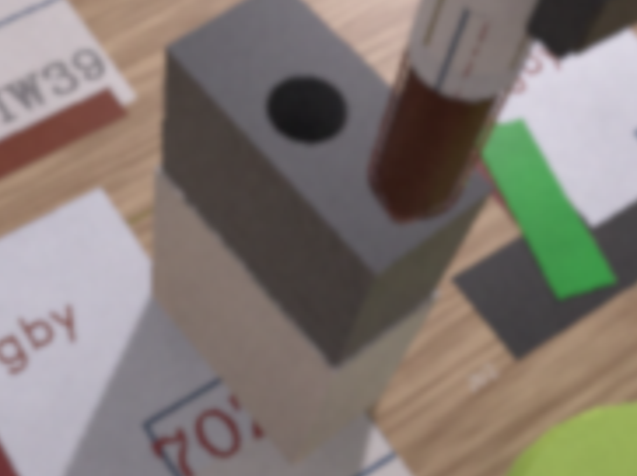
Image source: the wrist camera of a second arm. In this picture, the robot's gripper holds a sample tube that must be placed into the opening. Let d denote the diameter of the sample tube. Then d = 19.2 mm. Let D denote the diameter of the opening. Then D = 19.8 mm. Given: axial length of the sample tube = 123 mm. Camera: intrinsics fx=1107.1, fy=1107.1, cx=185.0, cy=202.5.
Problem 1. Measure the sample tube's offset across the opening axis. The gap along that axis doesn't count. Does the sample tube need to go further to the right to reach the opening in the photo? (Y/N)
N

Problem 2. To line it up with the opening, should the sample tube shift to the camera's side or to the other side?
the other side

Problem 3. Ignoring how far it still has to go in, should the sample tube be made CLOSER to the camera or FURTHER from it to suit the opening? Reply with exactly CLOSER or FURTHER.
FURTHER

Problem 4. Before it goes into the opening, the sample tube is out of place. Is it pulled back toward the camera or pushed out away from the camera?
Pulled back

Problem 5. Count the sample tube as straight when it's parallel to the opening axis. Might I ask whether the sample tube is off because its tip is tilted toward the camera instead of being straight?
No
